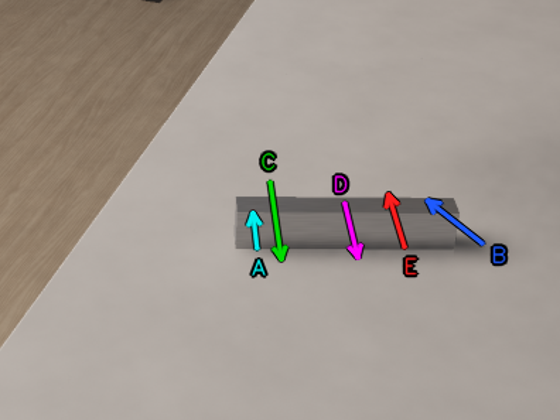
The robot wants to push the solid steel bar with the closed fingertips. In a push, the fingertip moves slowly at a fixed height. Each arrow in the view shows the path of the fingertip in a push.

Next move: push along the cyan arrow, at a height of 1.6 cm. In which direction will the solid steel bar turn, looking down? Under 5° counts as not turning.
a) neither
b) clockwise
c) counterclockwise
b

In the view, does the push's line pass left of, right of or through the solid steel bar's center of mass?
Left of it
